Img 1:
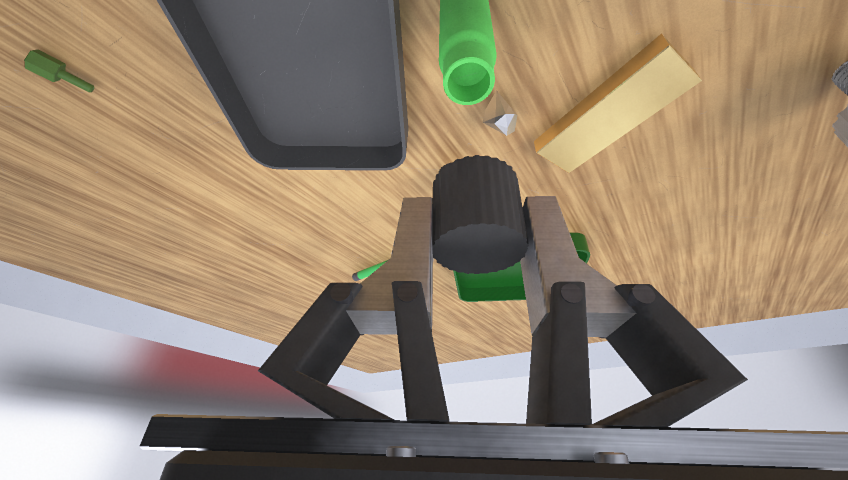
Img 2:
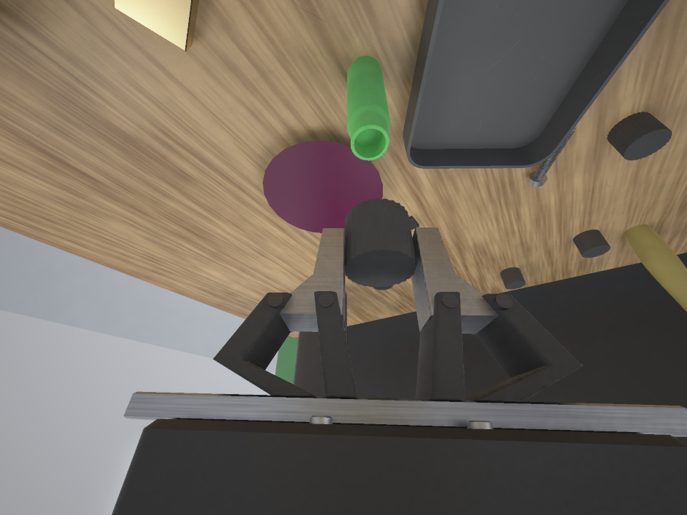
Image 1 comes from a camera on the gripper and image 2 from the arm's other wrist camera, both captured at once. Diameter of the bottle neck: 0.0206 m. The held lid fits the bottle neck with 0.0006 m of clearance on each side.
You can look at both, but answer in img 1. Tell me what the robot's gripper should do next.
It's lined up and straight, so slide it straight on.
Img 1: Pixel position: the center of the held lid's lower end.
[474, 186]
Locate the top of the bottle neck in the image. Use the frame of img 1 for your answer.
[468, 83]
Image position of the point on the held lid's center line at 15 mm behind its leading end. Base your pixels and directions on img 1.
[477, 225]
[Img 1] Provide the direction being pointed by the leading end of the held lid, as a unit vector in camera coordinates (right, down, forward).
[0.03, -0.83, 0.55]
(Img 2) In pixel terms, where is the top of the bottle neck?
[369, 144]
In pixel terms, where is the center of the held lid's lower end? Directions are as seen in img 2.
[376, 221]
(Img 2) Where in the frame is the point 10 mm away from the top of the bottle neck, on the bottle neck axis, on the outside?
[370, 155]
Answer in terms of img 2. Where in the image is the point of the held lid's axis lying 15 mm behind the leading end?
[378, 251]
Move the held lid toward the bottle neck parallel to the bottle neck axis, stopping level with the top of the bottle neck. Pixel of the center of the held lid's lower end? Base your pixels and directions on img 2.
[370, 143]
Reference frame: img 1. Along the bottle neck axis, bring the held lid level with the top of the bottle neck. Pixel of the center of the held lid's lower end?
[468, 83]
